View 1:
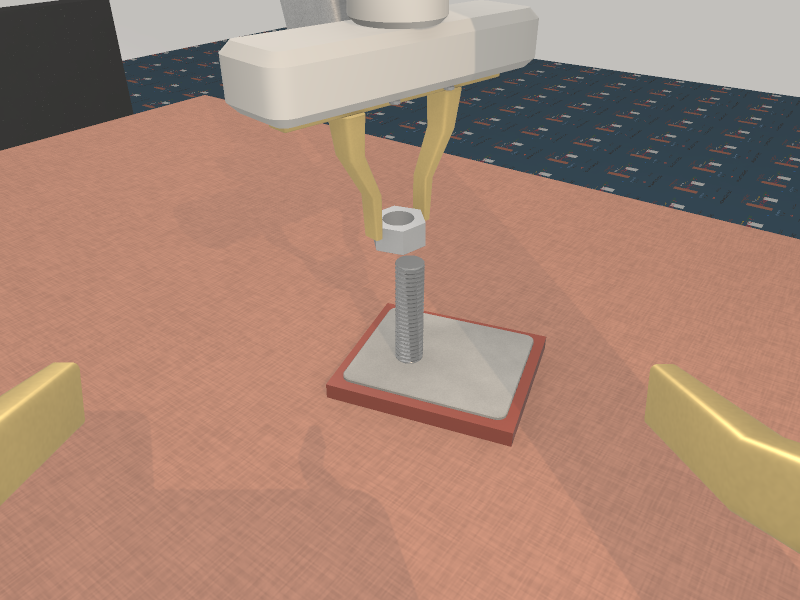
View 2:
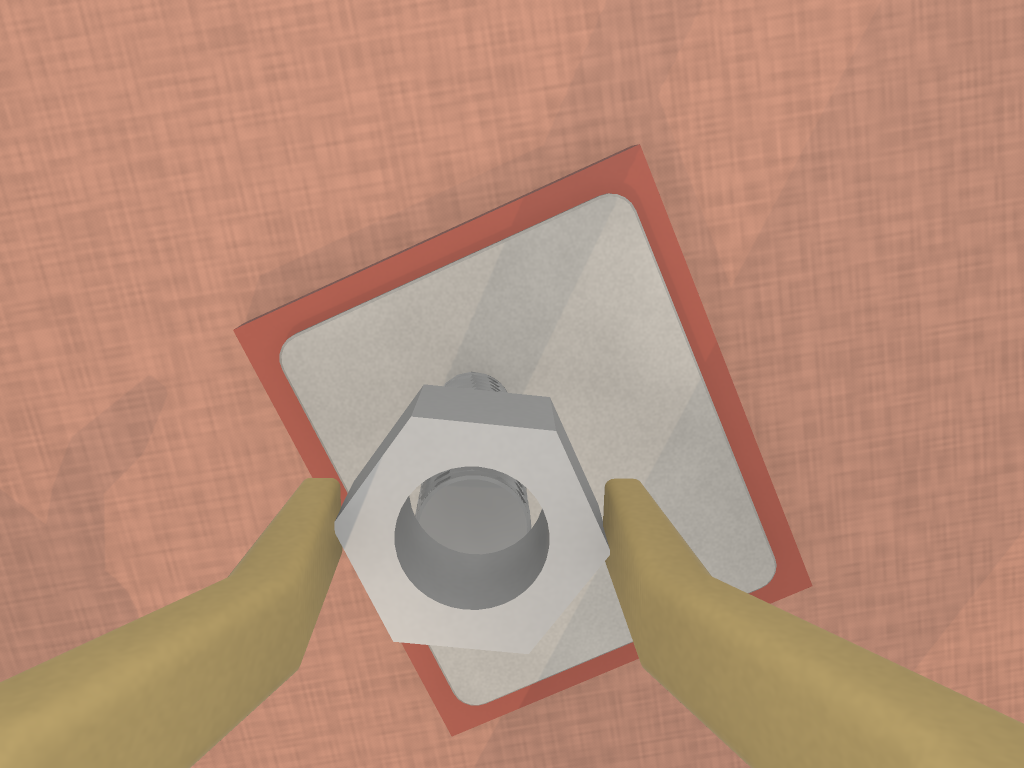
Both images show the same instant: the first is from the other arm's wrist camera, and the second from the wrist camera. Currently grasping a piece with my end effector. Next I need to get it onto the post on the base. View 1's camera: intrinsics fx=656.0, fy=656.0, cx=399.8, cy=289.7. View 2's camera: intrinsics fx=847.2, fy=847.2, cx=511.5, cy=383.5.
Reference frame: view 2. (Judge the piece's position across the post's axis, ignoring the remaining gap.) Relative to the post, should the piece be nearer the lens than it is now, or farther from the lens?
Farther
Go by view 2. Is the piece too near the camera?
Yes
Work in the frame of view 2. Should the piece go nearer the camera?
No
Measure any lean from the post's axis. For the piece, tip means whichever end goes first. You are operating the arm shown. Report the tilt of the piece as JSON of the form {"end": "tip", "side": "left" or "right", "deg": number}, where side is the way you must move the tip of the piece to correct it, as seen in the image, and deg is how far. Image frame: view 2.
{"end": "tip", "side": "left", "deg": 2}
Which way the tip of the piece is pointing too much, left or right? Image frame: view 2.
It points too much to the right.
